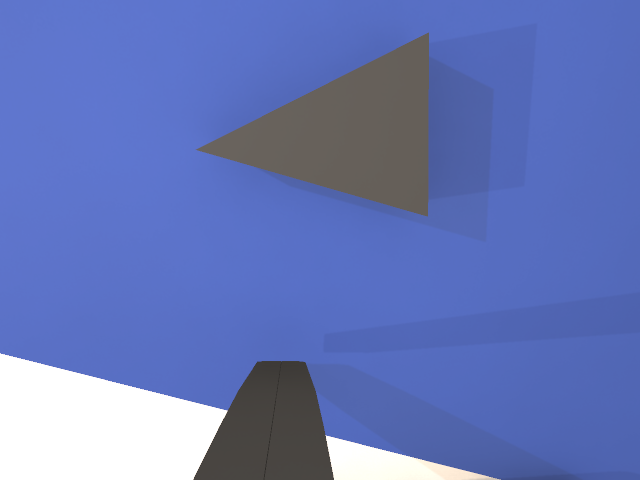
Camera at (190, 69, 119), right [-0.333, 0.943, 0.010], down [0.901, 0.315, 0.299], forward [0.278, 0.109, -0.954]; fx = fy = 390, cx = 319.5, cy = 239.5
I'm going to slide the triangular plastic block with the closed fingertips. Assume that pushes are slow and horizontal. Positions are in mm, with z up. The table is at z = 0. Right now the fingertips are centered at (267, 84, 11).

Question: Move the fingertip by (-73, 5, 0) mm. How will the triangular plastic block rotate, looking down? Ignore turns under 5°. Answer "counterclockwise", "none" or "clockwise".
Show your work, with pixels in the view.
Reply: The push goes from (281, 368) to (382, 158).
In the view, it goes mostly up.
The center of mass is at (347, 135).
The push's line passes right of the center of mass.
Pushing up, right of the center of mass, turns it counterclockwise.
Answer: counterclockwise

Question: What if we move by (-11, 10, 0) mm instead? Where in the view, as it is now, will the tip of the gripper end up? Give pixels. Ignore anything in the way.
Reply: (322, 349)

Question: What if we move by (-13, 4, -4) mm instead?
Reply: (306, 331)

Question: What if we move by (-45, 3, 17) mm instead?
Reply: (343, 266)
